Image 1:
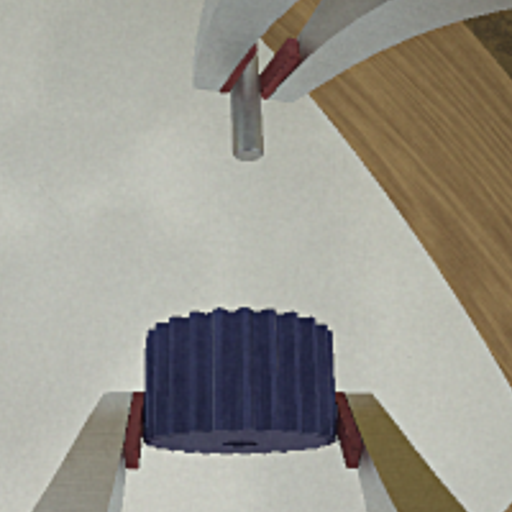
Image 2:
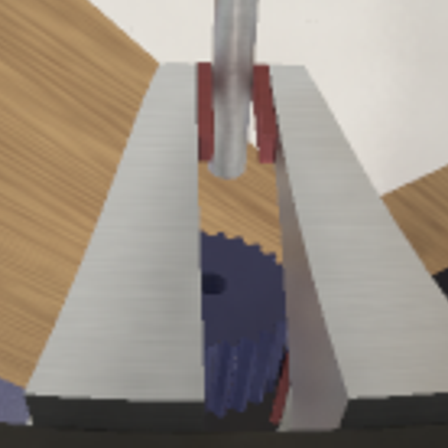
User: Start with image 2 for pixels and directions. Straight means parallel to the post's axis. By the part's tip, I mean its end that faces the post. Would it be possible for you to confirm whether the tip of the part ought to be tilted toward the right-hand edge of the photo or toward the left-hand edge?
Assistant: It ought to be tilted toward the left-hand edge.

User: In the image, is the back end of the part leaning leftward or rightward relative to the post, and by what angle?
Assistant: Leftward, 3.1°

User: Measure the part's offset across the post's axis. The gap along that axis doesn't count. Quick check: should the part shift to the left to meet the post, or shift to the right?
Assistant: It should shift to the right.

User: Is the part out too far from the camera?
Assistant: Yes

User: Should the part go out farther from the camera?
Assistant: No

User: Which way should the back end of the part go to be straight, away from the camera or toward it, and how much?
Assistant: Away from the camera, 9.9 degrees.

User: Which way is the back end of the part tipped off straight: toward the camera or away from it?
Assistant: The back end is tipped toward the camera.

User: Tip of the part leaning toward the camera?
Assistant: No
